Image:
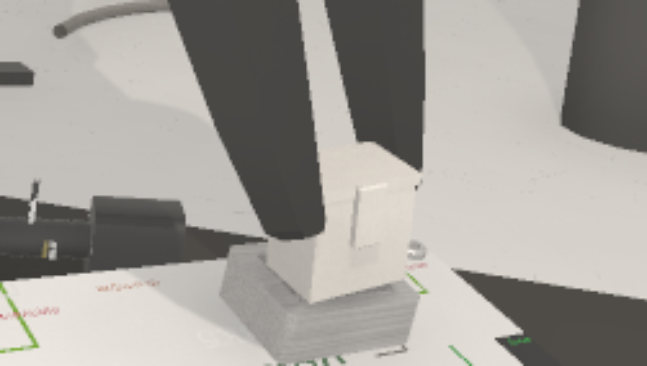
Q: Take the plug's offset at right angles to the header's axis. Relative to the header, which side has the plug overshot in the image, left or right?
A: Right

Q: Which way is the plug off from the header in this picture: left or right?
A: right

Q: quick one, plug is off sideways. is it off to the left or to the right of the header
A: to the right

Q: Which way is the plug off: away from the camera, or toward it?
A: toward

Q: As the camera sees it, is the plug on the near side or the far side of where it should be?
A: the near side

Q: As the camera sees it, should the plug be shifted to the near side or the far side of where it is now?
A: the far side

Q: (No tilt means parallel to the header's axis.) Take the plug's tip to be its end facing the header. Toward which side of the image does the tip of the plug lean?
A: Right

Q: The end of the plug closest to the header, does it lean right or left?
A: It leans right.

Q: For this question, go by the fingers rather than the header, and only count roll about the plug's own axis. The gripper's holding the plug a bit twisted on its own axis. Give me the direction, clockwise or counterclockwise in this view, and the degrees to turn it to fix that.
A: Counterclockwise, 23°
